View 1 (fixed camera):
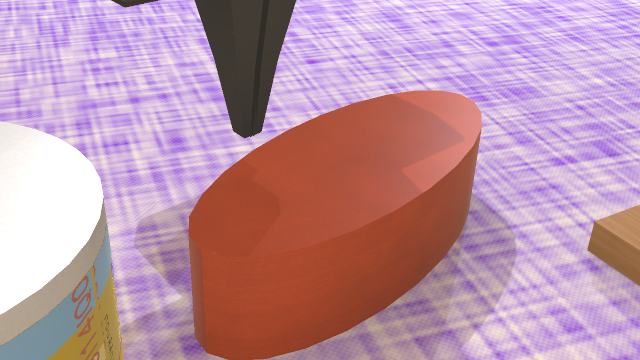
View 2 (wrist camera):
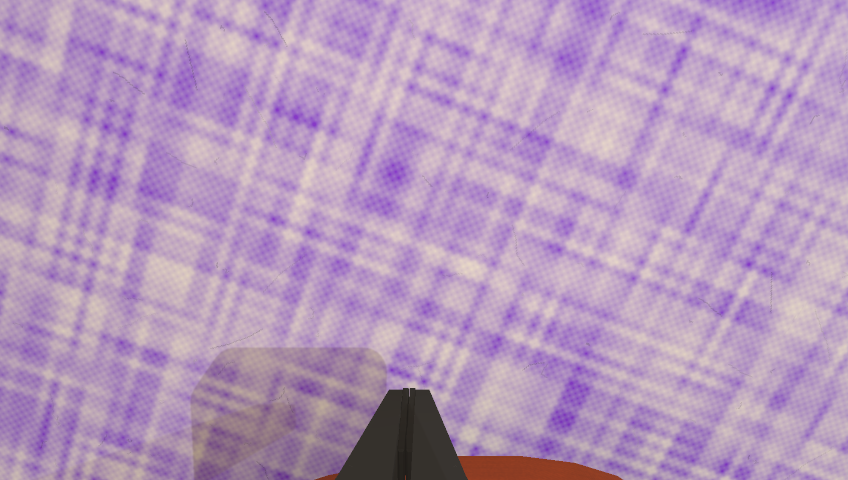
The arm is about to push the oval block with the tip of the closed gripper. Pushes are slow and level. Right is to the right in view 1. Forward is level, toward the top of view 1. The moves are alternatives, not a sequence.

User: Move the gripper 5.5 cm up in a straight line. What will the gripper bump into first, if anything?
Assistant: Nothing

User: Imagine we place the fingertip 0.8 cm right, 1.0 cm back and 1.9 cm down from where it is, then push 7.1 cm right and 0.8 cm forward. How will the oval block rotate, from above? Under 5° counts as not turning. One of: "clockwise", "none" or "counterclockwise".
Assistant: clockwise

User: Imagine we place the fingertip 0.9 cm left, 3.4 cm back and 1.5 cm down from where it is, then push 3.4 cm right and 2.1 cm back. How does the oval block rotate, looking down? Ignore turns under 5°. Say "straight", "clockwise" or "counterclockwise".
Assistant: counterclockwise

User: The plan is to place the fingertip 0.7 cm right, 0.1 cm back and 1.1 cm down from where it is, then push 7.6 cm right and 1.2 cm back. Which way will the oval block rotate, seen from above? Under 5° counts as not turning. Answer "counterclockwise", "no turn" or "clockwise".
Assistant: clockwise
